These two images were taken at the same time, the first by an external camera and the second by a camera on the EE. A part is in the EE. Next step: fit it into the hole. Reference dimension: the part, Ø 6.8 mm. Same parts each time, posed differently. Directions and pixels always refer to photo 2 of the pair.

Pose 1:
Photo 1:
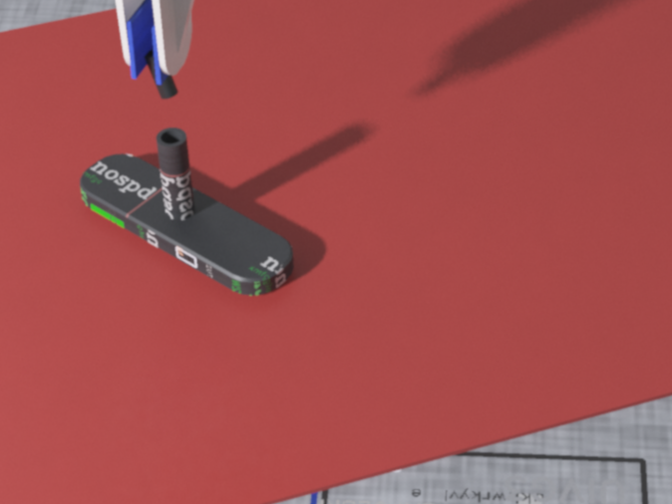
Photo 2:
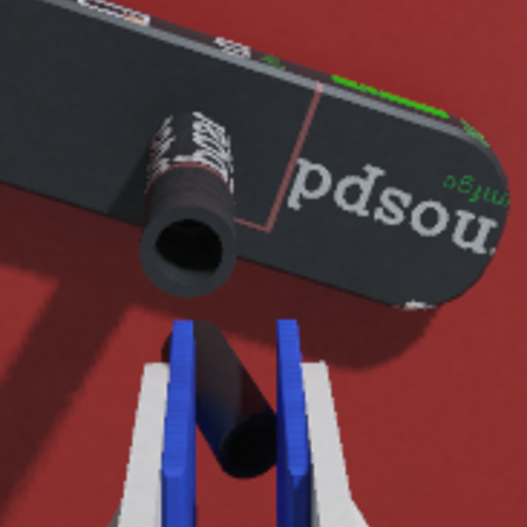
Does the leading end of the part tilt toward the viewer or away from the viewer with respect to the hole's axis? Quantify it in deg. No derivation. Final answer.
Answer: 5° toward

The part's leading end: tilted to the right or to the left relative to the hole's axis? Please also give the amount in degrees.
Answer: 19° left

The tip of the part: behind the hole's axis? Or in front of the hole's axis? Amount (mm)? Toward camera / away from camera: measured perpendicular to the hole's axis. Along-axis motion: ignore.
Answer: 4 mm behind

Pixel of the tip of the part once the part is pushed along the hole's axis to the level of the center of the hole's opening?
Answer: [193, 280]

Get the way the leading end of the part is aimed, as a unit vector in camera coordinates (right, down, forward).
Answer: [-0.34, -0.25, 0.90]

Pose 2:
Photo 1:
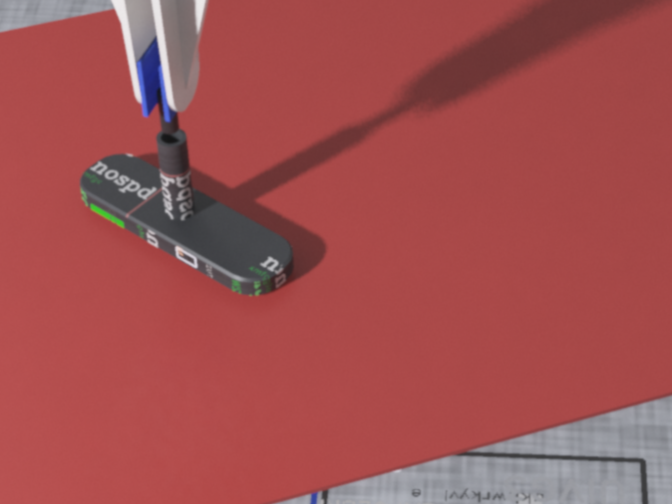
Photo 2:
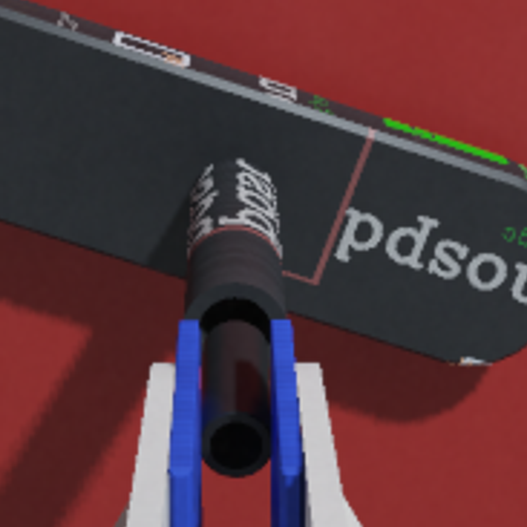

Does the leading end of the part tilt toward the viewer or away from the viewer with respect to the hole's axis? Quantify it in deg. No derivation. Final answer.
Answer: 0°

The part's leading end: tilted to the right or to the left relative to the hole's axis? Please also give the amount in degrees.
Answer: 0°

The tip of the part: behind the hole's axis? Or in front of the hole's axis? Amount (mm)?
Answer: 0 mm

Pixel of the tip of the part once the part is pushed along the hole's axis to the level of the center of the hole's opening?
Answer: [235, 331]

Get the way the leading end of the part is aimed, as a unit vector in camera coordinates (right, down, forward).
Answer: [0.00, -0.21, 0.98]

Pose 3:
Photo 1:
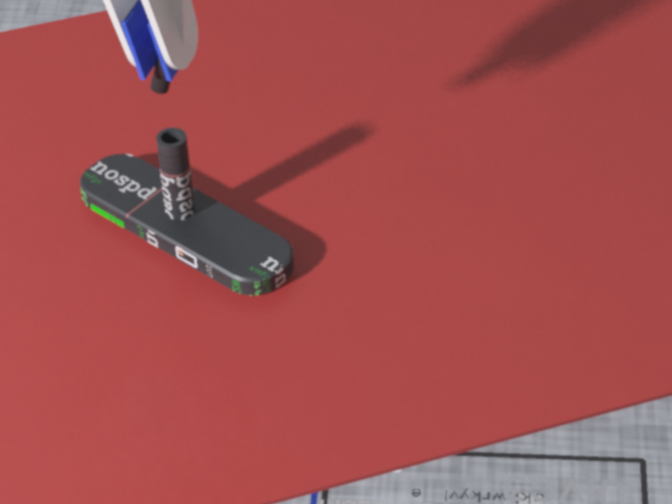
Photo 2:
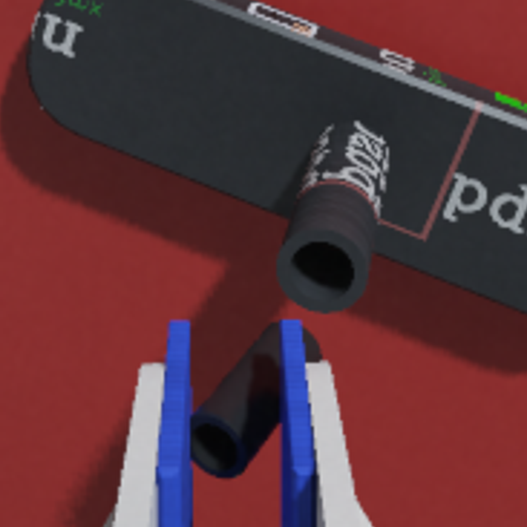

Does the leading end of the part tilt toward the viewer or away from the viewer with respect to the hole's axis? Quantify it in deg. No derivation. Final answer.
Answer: 6° toward

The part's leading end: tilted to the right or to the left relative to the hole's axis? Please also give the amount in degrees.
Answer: 15° right

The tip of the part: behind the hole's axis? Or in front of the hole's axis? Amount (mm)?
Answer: 4 mm in front

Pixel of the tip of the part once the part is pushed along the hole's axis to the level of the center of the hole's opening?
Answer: [321, 237]

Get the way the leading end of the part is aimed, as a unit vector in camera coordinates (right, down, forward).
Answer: [0.45, -0.26, 0.85]

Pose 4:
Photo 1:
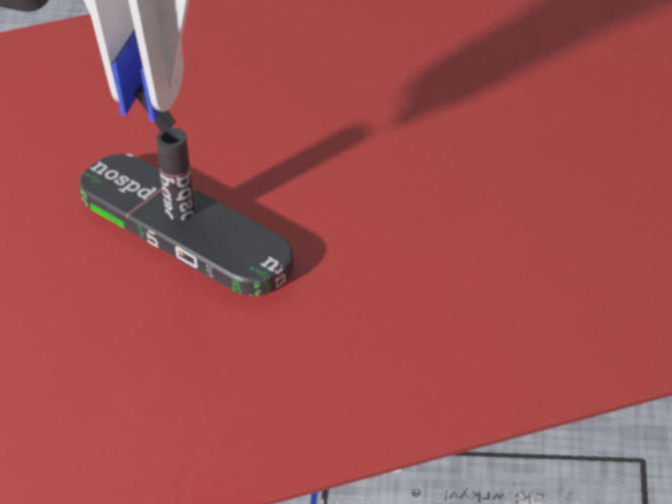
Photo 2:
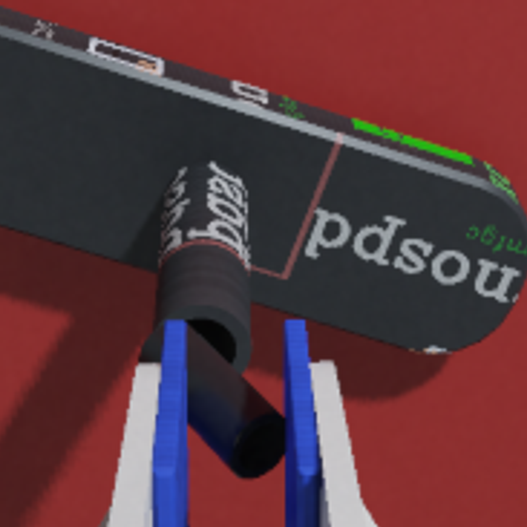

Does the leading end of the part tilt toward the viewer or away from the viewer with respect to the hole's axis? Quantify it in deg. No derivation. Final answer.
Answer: 0°

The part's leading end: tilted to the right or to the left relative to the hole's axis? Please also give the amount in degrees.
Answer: 32° left

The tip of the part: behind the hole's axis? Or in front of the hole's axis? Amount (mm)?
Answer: 7 mm in front

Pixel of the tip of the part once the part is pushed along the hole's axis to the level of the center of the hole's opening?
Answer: [172, 292]

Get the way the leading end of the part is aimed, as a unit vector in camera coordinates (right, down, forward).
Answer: [-0.53, -0.27, 0.80]
